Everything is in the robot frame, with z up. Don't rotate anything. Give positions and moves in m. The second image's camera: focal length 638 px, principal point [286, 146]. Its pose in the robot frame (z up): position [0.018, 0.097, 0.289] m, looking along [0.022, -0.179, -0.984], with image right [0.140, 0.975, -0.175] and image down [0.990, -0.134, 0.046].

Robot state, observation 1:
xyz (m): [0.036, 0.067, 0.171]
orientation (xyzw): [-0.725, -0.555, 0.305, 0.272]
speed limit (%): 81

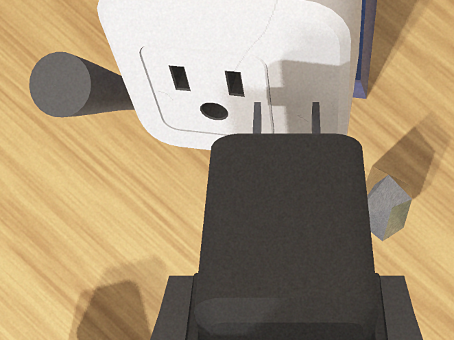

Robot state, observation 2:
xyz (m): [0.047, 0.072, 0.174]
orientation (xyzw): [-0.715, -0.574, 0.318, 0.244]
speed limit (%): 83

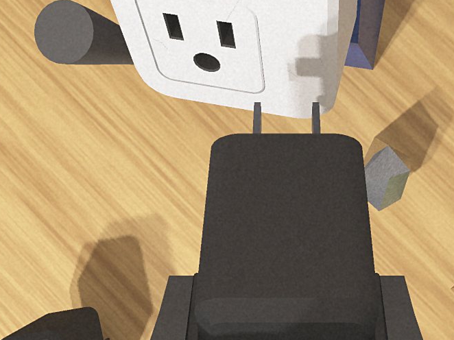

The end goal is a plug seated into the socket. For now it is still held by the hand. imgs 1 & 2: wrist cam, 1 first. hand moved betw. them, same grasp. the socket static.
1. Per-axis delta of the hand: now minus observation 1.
[0.011, 0.005, 0.003]
